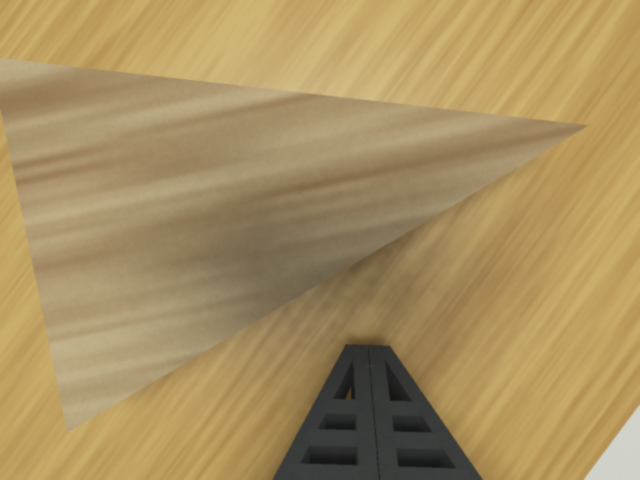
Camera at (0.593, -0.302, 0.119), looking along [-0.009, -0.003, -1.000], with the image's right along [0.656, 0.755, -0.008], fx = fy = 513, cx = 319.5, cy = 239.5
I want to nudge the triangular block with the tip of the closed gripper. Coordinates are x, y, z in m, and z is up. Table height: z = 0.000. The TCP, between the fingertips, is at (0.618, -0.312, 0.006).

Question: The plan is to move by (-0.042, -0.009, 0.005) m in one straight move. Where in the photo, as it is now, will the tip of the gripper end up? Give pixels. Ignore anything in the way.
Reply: (206, 239)

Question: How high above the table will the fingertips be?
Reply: 0.011 m

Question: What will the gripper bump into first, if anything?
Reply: The triangular block

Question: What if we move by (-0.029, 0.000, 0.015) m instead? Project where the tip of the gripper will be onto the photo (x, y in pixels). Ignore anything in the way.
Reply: (272, 259)

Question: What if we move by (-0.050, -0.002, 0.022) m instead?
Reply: (181, 179)

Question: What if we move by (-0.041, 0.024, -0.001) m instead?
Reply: (325, 146)
